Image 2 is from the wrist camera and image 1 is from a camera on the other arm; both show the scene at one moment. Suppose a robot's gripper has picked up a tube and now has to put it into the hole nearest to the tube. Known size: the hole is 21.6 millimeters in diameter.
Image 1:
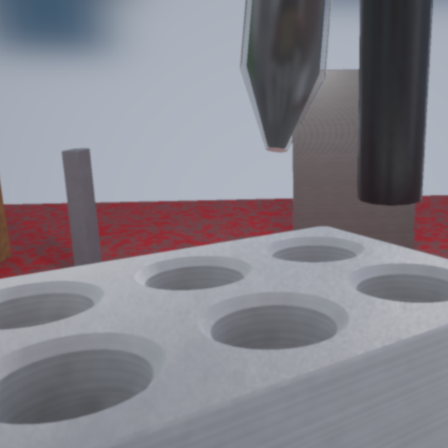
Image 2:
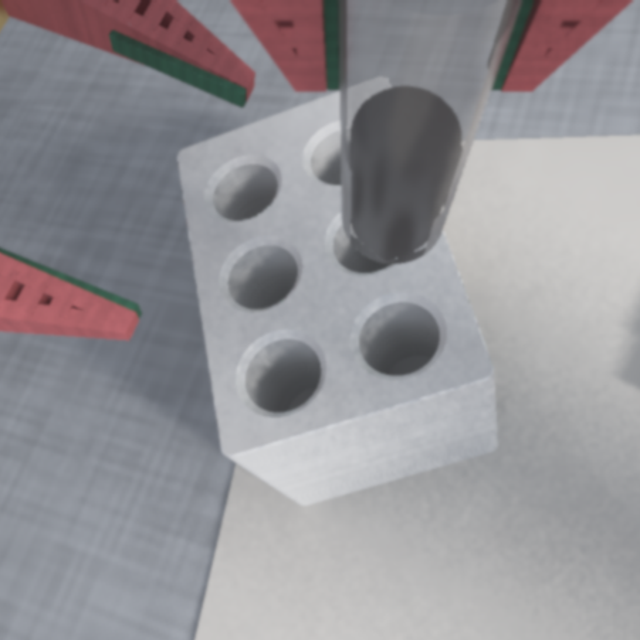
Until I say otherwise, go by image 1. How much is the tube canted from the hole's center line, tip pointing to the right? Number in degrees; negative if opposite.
-5

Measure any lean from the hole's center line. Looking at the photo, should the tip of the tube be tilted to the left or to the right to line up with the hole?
To the right.

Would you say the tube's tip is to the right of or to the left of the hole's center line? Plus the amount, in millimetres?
9 mm left

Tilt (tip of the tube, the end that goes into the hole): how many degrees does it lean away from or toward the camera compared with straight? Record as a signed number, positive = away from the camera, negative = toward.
-16°

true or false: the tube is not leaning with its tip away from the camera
true

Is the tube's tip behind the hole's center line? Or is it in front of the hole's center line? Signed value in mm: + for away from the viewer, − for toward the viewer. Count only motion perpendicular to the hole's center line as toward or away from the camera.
-2

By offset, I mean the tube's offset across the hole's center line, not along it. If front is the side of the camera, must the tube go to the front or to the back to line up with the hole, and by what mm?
To the back, 2 mm.

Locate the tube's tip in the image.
(276, 150)

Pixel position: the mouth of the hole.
(314, 248)

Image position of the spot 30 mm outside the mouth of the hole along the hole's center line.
(313, 127)

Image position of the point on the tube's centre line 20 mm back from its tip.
(283, 68)

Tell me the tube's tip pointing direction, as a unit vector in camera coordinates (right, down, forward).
[-0.08, 1.00, -0.04]

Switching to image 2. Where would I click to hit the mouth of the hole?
(397, 335)

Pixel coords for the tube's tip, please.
(387, 252)

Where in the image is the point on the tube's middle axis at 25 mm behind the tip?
(395, 200)

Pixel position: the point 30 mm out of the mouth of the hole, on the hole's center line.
(376, 275)

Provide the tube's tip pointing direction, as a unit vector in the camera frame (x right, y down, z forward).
[0.00, 0.20, 0.98]

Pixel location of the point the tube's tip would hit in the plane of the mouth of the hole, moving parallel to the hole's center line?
(403, 304)

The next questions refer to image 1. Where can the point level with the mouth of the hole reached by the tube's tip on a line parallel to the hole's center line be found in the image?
(278, 250)
